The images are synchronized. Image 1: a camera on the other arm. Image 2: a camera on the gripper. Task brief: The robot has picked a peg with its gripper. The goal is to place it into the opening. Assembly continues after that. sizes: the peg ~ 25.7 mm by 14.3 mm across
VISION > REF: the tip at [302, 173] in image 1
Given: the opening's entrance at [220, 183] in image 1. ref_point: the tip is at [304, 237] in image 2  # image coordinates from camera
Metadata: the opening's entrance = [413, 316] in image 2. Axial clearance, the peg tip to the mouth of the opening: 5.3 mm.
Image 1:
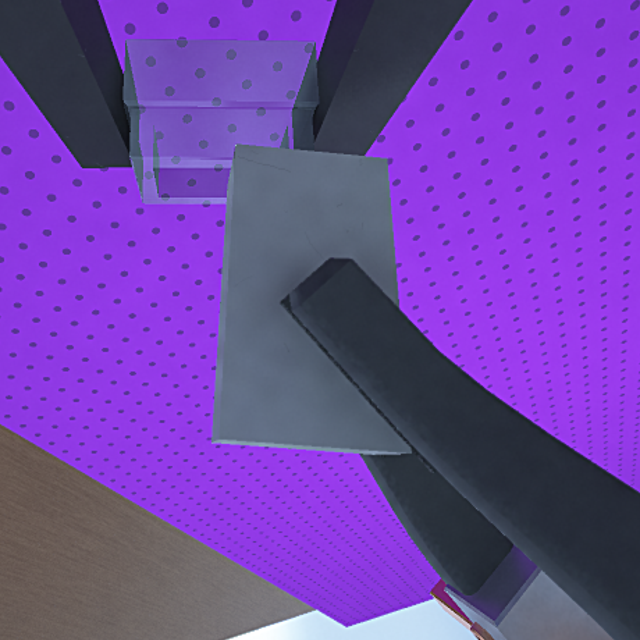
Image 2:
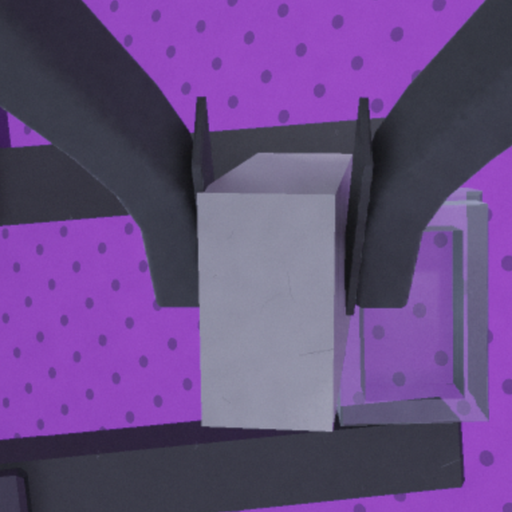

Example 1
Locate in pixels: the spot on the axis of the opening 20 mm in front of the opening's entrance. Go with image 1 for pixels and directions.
[221, 274]

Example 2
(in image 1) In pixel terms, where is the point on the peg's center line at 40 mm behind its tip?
[303, 404]

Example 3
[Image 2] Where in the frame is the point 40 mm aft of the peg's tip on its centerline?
[273, 300]

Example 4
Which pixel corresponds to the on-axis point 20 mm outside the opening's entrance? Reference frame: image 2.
[433, 342]

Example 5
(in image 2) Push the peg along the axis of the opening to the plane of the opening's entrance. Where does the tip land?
[304, 234]

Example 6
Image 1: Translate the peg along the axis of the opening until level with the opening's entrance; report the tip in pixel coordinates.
[300, 146]

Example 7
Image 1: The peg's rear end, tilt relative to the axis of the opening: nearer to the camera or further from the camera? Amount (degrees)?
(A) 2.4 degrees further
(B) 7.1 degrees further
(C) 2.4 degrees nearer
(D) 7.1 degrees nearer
D

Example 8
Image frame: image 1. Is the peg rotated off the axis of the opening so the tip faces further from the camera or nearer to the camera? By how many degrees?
Further, 7.1 degrees

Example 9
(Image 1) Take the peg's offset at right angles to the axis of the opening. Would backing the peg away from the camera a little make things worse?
No

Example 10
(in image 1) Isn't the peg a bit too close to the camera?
Yes

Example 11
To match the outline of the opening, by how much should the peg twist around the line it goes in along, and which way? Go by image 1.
Anticlockwise, 2.0°.

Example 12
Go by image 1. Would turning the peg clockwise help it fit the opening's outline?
No.

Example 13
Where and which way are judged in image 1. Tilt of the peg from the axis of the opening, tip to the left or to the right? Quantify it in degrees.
Right, 3.7 degrees

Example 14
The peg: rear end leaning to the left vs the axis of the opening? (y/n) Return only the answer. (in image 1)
Yes

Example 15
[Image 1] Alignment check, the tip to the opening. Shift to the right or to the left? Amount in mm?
Left, 16.1 mm

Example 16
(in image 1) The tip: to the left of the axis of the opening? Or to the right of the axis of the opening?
Right

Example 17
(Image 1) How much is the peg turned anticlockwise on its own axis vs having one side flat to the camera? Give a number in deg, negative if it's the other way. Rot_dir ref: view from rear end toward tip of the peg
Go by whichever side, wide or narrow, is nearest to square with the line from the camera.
-13.2
